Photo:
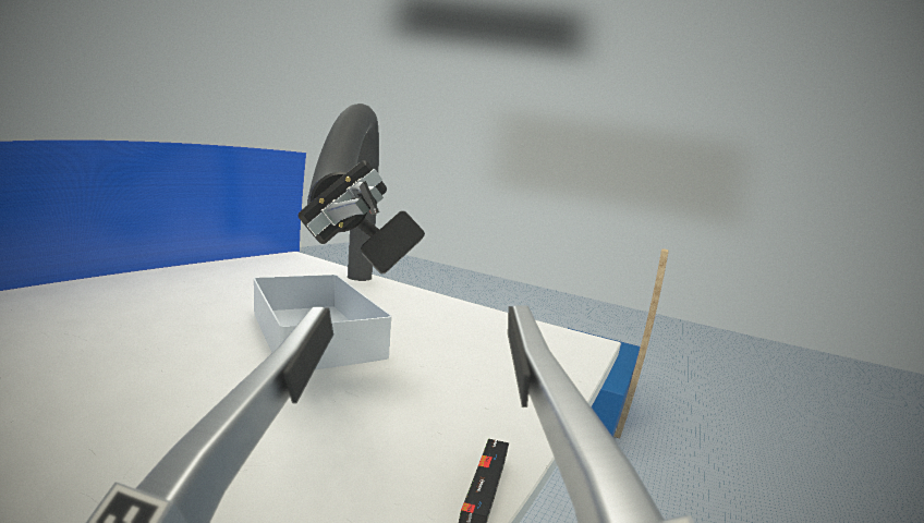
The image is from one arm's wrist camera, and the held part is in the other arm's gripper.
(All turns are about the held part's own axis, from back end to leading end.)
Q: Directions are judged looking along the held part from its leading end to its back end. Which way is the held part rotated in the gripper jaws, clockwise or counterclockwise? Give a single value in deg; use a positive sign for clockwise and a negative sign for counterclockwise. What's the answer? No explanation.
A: 15
